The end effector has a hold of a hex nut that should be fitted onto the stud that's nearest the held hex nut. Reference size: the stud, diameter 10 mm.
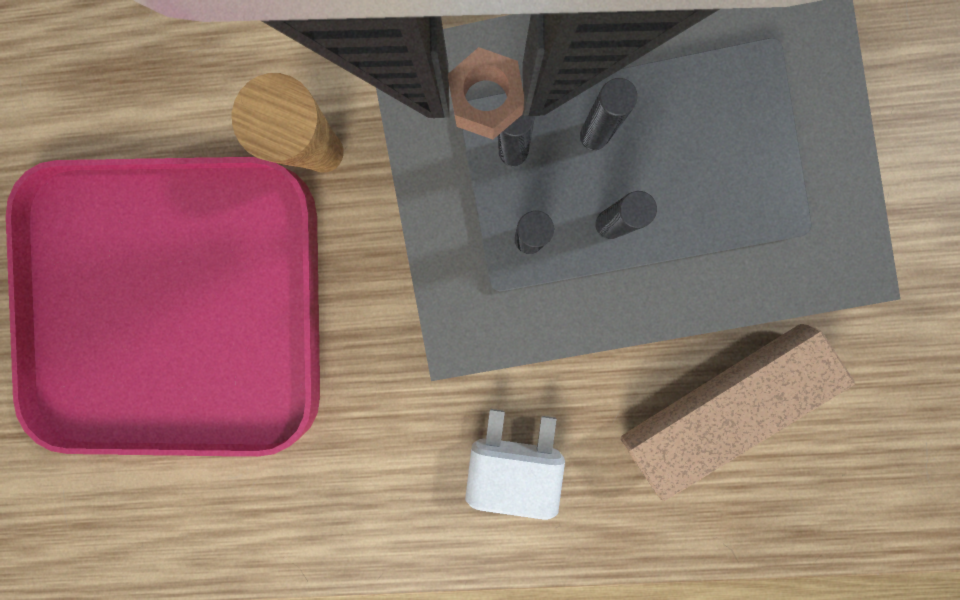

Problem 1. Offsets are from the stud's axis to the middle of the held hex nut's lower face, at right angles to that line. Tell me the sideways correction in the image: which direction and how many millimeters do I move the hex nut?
Right, 7.3 mm
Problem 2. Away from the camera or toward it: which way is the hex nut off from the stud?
away
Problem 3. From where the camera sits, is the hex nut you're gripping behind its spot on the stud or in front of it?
Behind
